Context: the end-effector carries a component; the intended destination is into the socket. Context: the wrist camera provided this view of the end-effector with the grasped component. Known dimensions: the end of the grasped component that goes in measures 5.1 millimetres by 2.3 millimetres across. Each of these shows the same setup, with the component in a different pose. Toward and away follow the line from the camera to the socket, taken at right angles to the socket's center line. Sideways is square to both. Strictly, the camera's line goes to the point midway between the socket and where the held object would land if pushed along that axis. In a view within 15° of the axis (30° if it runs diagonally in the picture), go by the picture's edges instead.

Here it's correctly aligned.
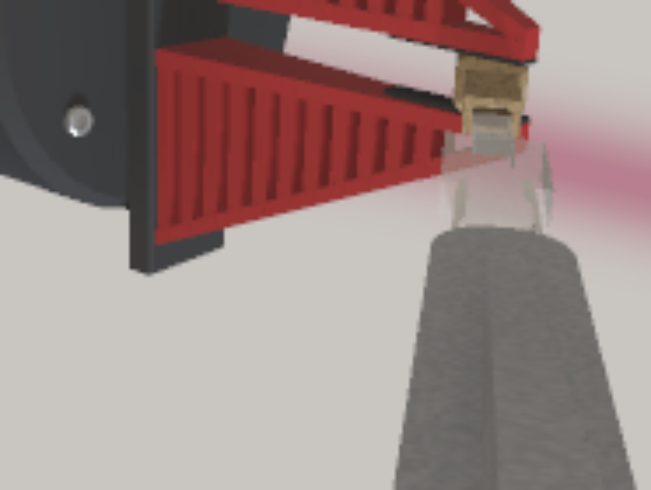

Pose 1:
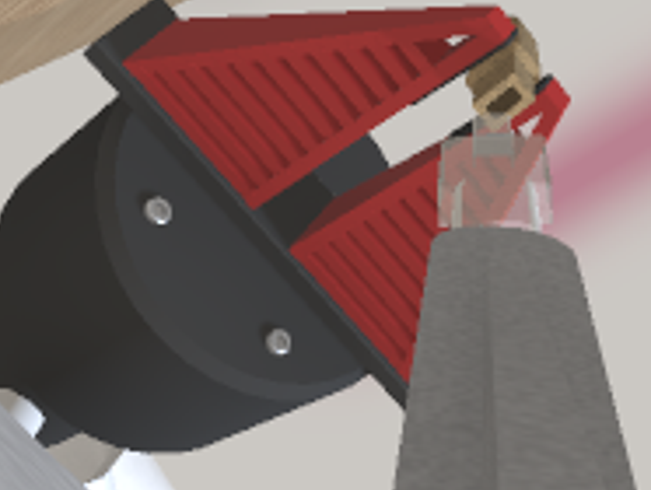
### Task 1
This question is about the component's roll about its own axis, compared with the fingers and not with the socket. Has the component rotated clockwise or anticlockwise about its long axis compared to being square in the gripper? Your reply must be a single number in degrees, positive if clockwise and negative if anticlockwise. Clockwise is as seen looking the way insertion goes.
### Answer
-7.6
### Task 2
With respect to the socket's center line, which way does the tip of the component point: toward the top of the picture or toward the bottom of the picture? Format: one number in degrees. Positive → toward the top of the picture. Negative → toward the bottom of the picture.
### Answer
1.1
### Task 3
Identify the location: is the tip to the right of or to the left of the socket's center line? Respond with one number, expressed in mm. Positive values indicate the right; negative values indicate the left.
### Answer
-2
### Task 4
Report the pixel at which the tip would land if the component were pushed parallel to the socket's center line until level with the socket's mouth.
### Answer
[493, 96]

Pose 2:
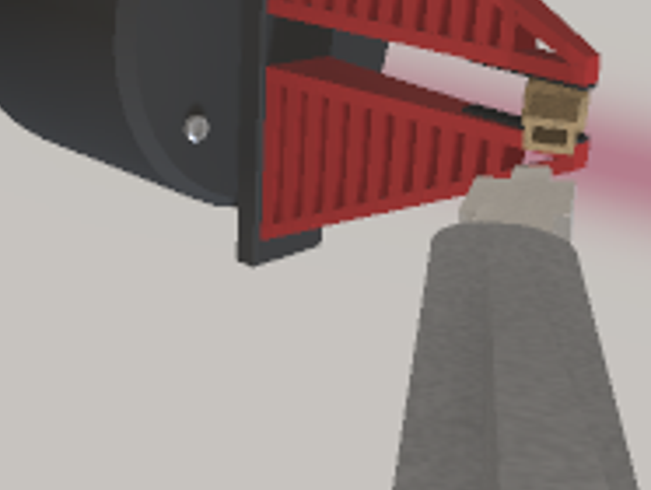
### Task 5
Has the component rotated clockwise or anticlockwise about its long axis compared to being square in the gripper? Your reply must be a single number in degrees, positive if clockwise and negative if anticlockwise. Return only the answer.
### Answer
-5.4
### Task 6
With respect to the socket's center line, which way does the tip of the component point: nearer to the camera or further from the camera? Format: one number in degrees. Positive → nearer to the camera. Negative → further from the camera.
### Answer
-5.8
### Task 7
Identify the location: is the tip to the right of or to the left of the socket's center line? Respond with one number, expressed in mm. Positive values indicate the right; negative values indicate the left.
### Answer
-1
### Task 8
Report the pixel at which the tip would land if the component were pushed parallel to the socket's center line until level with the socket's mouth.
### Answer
[542, 130]

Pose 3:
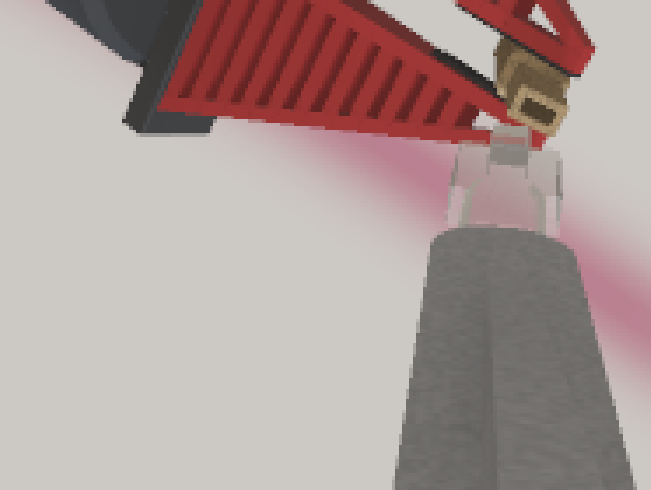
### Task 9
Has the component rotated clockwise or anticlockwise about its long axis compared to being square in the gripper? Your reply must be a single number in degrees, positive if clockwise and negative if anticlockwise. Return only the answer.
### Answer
0.0
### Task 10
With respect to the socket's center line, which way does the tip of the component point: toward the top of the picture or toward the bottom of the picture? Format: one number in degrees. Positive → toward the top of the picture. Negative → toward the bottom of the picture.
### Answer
-1.3
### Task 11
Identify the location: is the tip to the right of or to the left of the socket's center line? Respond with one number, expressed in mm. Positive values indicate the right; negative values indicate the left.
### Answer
-5
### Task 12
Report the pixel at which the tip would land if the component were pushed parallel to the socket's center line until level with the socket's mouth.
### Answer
[508, 99]

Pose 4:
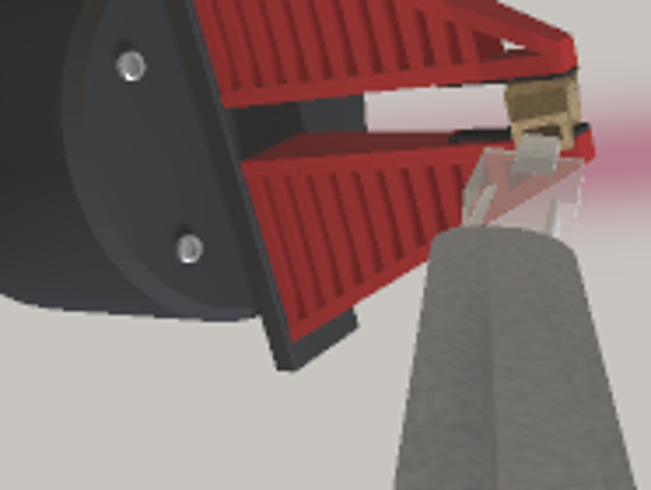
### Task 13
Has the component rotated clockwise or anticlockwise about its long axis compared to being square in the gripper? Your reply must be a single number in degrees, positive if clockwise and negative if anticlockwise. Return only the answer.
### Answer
-0.1
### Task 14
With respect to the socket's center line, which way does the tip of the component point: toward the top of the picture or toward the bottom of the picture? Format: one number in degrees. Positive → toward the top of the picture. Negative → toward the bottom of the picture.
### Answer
-1.4
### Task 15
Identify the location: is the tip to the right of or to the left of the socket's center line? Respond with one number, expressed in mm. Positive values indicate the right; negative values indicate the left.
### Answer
0
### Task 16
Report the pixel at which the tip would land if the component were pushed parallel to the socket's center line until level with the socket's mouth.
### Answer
[542, 135]

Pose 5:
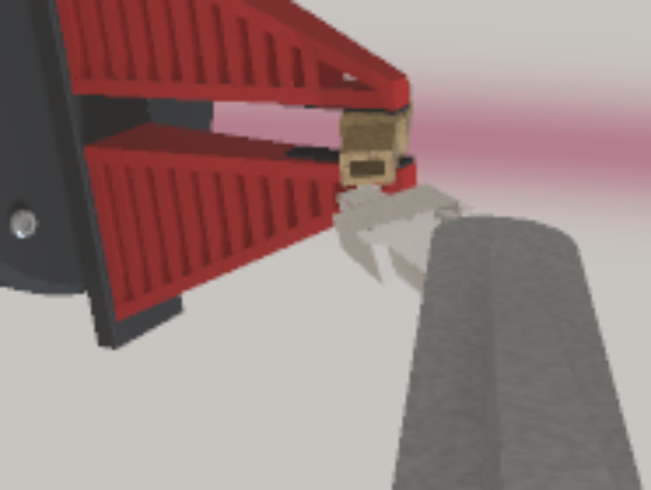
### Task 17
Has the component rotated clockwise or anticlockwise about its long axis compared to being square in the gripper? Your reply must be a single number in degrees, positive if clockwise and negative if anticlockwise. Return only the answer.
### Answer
-18.0
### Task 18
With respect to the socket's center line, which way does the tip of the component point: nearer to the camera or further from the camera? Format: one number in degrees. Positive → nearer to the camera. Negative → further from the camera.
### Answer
-12.9
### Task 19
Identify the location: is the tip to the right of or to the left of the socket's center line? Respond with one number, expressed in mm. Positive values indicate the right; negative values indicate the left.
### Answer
-1
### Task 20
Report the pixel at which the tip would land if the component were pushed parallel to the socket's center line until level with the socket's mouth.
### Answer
[365, 152]

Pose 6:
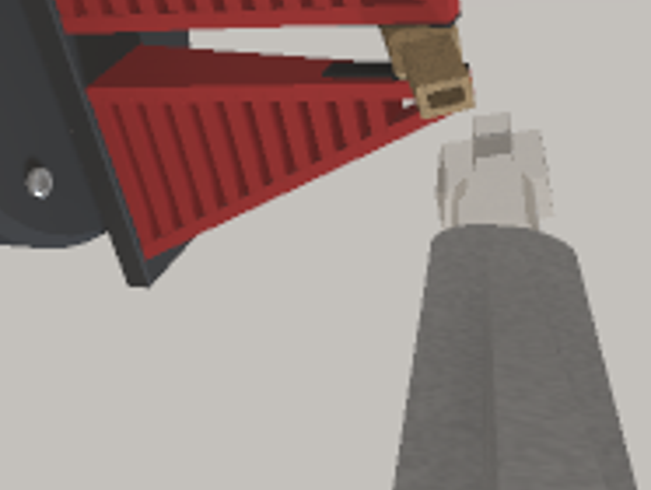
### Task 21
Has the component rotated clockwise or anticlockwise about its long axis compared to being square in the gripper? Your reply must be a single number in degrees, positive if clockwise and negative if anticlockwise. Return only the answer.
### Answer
-14.4
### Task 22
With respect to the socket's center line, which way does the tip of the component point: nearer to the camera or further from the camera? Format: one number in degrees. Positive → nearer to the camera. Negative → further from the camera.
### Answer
-14.6
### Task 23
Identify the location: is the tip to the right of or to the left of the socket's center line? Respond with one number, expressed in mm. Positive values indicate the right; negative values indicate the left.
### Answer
5
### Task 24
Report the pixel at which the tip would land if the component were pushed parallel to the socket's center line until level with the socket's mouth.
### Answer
[474, 84]
